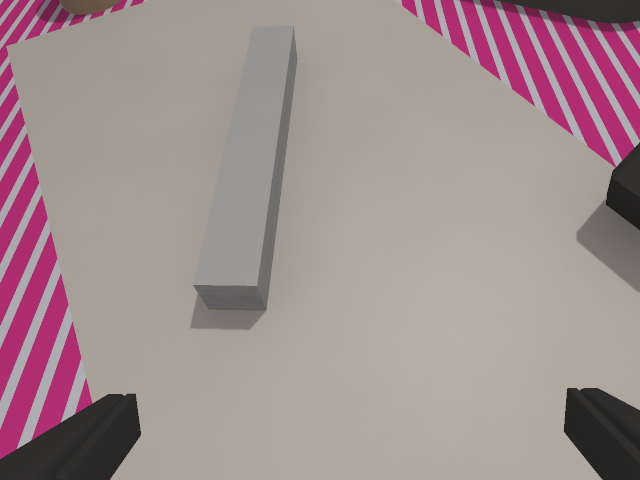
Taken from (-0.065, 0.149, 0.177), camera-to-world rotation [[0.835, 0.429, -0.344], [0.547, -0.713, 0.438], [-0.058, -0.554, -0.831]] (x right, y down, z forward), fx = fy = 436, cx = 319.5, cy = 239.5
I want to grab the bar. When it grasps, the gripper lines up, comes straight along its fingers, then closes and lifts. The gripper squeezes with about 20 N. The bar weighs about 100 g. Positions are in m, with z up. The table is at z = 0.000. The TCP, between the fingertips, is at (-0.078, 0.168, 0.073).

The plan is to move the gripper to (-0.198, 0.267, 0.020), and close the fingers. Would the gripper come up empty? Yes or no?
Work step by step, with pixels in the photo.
Open fingertips: (158, 139) and (340, 131)
Their height above the table: 0.020 m
Way in: clear.
The fingers overlap it by 0.010 m from their tips.
Width at the pads: 0.026 m
Once gripped, the pads press on it head-on.
Weight: about 100 g
Center of mass: (258, 143)
The pads can hold that.
Answer: No

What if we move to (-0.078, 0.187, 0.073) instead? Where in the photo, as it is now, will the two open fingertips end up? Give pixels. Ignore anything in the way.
(195, 344) and (588, 337)
